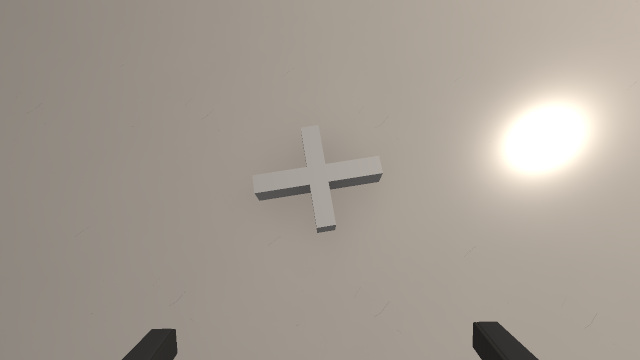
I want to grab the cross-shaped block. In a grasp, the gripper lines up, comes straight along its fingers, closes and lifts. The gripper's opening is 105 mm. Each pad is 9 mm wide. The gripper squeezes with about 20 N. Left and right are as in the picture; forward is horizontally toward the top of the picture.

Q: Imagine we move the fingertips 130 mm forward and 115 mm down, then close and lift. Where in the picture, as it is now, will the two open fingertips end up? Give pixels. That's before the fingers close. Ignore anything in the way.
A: (254, 135) and (393, 132)

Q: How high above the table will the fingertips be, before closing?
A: 38 mm

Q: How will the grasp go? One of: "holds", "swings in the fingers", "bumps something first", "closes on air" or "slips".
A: closes on air

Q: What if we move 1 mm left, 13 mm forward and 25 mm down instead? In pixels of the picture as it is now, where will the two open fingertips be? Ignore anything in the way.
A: (201, 300) and (444, 295)

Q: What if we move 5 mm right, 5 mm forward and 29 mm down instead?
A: (214, 320) and (456, 314)

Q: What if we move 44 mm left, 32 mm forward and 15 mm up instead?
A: (43, 245) and (349, 238)

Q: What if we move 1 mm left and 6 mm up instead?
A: (167, 342) and (477, 335)

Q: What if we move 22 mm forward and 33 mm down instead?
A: (209, 280) and (438, 275)

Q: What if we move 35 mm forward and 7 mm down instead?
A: (193, 245) and (455, 239)

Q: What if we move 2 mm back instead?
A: (176, 346) and (473, 340)

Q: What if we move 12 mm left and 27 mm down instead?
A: (172, 333) and (419, 327)
